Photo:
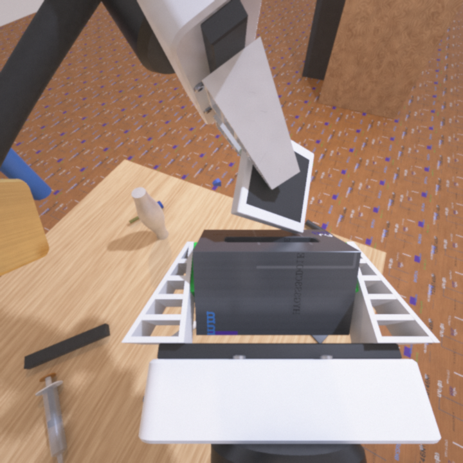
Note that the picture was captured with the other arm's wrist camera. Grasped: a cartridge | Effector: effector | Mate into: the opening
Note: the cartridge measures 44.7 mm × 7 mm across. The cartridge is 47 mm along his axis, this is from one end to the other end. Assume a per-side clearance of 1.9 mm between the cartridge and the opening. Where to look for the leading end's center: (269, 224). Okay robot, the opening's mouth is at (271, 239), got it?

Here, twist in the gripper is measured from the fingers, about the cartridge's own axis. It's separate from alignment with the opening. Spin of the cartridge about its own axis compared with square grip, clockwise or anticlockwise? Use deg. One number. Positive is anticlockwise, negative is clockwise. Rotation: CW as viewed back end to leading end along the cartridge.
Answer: +28.9
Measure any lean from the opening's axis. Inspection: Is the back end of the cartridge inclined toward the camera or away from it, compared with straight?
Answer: The back end is inclined 22.4° away from the camera.
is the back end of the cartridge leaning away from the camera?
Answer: yes
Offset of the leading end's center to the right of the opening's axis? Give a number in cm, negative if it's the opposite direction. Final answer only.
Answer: -0.12
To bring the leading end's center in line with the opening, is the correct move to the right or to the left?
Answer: right
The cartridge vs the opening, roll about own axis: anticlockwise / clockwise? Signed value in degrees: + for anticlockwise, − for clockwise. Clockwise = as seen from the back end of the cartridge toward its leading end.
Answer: +30.9
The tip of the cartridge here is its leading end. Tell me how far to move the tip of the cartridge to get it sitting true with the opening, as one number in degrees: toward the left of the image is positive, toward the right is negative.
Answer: -6.3°
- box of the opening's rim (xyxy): [224, 236, 319, 242]
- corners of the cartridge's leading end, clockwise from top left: (230, 213), (238, 212), (302, 233), (294, 233)
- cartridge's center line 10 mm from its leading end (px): (272, 205)
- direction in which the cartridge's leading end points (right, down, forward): [-0.17, 0.98, -0.12]
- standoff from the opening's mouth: 0.80 cm
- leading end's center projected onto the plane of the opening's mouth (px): (268, 239)
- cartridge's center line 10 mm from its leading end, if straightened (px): (270, 204)
